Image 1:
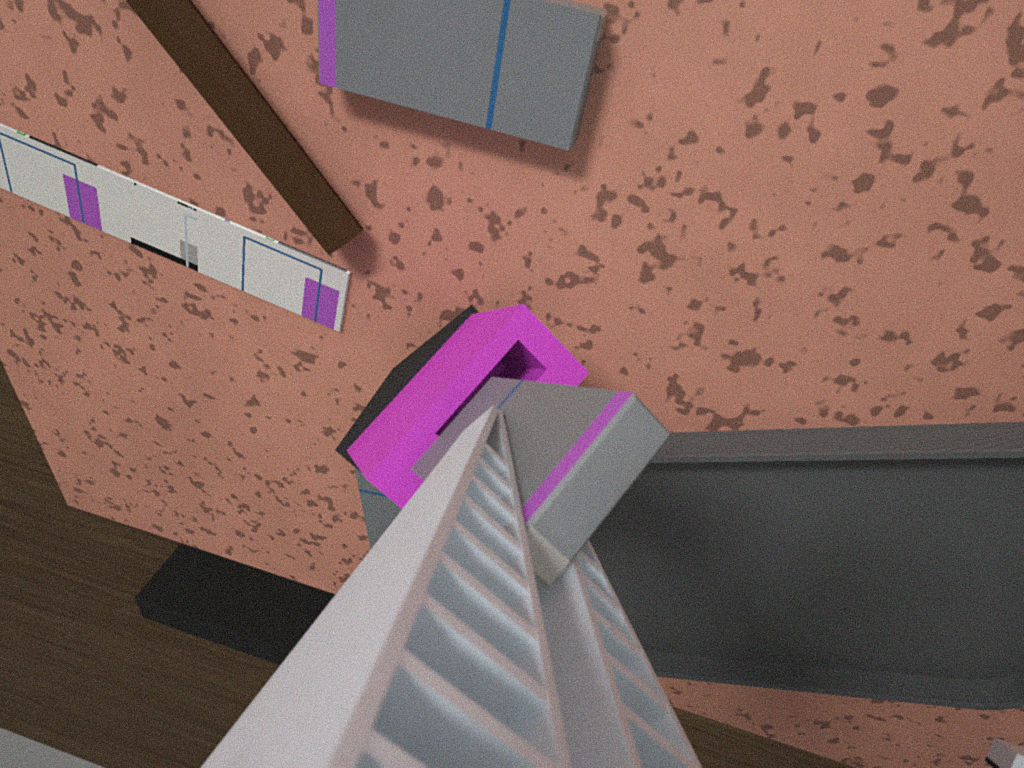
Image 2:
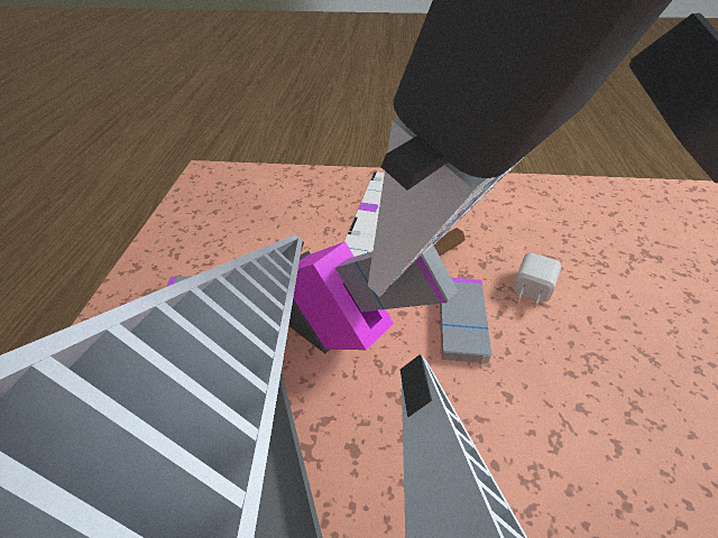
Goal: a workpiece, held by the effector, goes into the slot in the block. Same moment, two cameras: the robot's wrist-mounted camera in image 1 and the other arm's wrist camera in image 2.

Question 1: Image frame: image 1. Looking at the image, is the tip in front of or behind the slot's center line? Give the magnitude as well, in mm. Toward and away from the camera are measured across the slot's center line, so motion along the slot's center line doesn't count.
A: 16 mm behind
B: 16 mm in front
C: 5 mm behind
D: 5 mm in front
D
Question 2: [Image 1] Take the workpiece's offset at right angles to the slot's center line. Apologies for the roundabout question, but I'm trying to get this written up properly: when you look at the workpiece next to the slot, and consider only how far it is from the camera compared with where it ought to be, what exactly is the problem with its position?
It's too close to the camera
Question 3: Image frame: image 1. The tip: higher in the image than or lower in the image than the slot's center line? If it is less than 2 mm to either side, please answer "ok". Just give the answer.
Lower
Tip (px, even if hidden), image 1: [464, 434]
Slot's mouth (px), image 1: [492, 400]
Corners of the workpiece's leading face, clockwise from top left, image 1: [491, 380], [513, 402], [437, 489], [413, 467]
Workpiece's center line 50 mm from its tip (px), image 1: [535, 465]
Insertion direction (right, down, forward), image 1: [-0.35, -0.05, 0.94]
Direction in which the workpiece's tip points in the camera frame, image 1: [-0.35, -0.05, 0.94]
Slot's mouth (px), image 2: [363, 301]
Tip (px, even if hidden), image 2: [353, 285]
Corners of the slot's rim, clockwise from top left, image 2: [342, 283], [355, 273], [382, 318], [370, 329]
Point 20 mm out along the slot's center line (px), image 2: [382, 298]
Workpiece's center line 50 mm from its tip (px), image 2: [405, 275]
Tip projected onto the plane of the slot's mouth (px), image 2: [353, 285]
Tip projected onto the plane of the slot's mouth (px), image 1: [464, 434]
